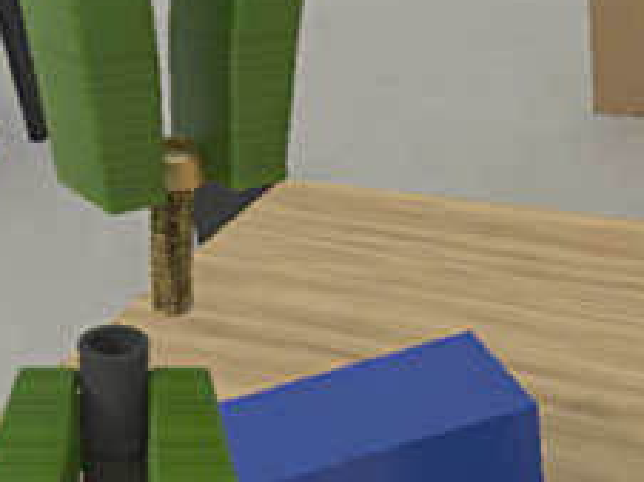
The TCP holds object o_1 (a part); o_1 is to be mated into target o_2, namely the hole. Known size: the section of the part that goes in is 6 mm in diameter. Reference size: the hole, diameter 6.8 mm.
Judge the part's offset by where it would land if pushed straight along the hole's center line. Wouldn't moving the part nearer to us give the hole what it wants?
Yes

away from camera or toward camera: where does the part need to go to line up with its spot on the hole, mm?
toward camera, 8 mm

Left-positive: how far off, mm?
-8 mm

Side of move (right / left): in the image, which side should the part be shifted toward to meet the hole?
Left
